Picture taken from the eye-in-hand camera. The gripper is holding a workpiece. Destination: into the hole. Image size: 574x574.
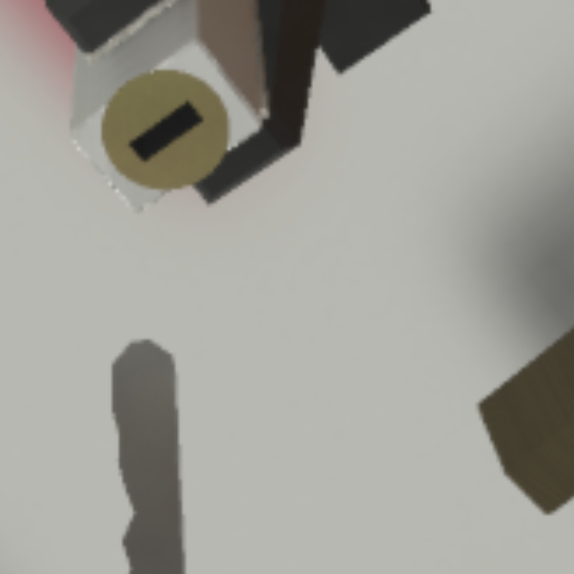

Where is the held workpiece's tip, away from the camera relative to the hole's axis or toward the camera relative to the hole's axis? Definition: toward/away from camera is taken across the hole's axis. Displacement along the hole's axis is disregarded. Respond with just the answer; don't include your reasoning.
Away
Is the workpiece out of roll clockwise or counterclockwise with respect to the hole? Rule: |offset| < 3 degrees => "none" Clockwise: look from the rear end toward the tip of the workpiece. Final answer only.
Clockwise
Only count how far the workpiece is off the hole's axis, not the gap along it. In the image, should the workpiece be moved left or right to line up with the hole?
Right
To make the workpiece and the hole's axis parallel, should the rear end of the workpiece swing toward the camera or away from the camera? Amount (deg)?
8 degrees toward
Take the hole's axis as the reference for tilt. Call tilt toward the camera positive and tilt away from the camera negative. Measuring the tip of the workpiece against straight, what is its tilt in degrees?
+8°
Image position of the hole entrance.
(165, 131)
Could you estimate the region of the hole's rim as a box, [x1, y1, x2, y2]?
[127, 99, 204, 162]
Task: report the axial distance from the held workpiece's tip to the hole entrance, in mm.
5
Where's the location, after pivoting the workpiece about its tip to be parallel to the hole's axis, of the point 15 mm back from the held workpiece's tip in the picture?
(141, 436)
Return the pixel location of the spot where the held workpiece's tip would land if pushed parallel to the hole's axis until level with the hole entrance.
(142, 321)
